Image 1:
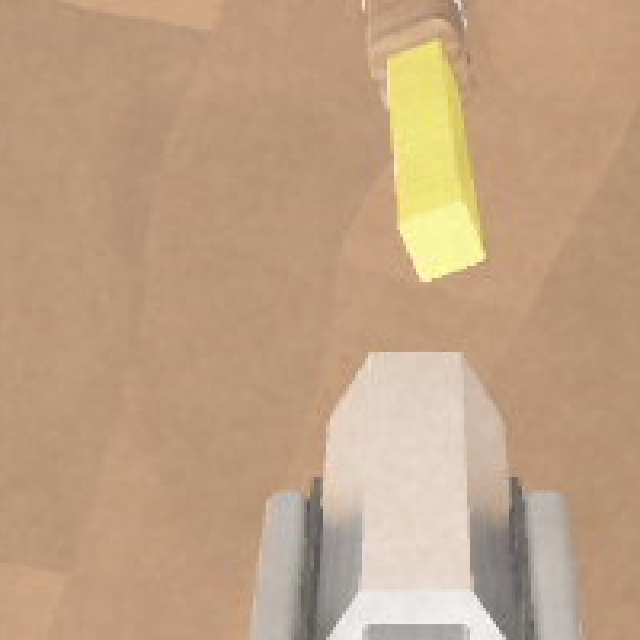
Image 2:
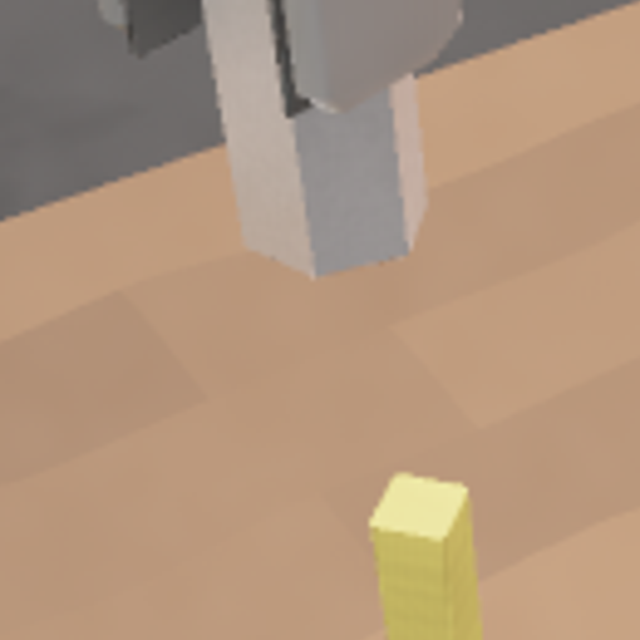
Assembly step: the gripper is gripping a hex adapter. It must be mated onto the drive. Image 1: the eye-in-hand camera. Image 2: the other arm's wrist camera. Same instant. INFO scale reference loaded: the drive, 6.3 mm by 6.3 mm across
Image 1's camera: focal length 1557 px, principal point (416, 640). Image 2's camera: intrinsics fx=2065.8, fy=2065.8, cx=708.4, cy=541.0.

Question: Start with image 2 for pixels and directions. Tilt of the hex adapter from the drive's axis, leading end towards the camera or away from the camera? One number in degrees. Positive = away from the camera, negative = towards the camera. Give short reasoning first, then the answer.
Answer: If it were straight, the hex adapter would be seen about 54° from end-on
It's seen about 58° from end-on
Its back end leans 58 - 54 = 4° away from the camera, so its leading end points towards the camera
Answer: -4
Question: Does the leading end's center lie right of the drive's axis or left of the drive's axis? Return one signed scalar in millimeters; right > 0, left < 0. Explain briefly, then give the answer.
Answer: Leading end at (337, 228), drive at (419, 506)
Gap along the axis ≈ 26.7 mm
Pushed straight on, it lands at (376, 497)
Its miss has a component of 41.7 px left
Scale that way ≈ 12.48 px/mm
Offset = 41.7 / 12.48 = 3.3 mm
Answer: -3.3
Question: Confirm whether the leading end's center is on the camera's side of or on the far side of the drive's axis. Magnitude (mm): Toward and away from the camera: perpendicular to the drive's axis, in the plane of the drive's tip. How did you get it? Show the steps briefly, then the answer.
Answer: Image 2: leading end at (337, 228), drive at (419, 506)
Image 1: leading end at (415, 417), drive at (442, 242)
Let g be the gap along the axis, d the offset away from image 2's camera, and s the offset to the right in image 2
s ≈ -3.3 mm
In image 2 it looks 20.6 mm out along the axis: 0.73 g + 0.69 d + 0.01 s = 20.6
In image 1 it looks 13.0 mm out along the axis: 0.46 g - 0.69 d - 0.56 s = 13.0
Solving: g = 26.7 mm, d = 1.6 mm
Answer: Far side, 1.6 mm
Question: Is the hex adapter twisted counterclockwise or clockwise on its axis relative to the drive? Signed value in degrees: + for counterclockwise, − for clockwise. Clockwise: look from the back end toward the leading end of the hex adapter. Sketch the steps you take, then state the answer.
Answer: Across its leading end, its midline runs from (279, 265) to (392, 192)
Matched to the drive, that would run from (305, 272) to (367, 186)
So it's rolled about 21° clockwise
Answer: -21
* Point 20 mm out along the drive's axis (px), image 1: (455, 357)
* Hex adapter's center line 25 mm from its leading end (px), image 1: (415, 611)
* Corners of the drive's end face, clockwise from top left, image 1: (396, 224), (463, 199), (486, 259), (421, 283)
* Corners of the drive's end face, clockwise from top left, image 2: (396, 473), (469, 487), (443, 540), (368, 525)
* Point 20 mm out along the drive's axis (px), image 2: (395, 311)
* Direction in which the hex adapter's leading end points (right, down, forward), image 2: [0.00, 0.76, 0.66]
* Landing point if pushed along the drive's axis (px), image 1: (403, 255)
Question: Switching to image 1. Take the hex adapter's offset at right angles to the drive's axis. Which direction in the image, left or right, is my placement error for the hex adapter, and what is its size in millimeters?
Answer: Left, 3.7 mm
